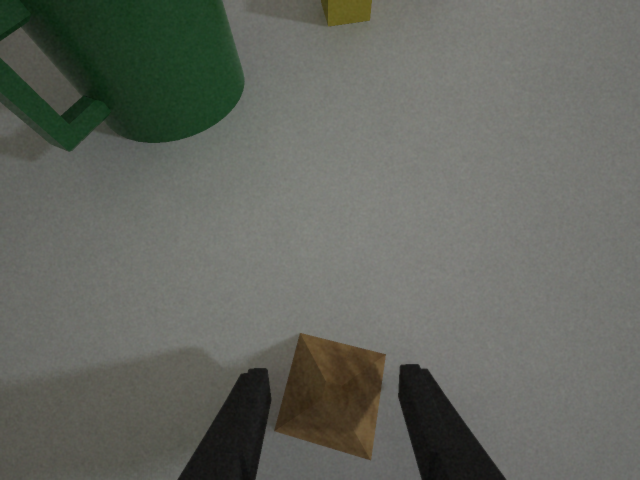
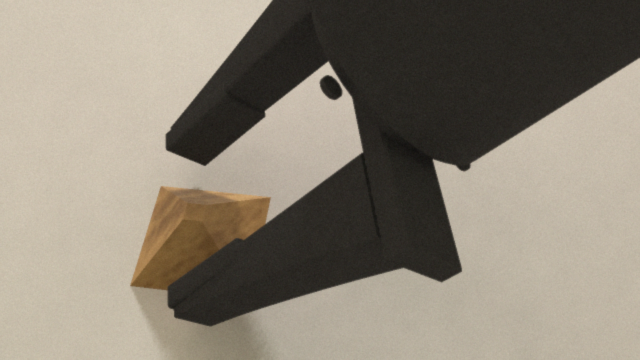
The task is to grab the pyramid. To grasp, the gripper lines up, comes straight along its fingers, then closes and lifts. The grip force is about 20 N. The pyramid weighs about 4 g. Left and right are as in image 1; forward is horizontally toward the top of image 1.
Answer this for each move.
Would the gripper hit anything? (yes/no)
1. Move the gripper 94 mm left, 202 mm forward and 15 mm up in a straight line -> yes
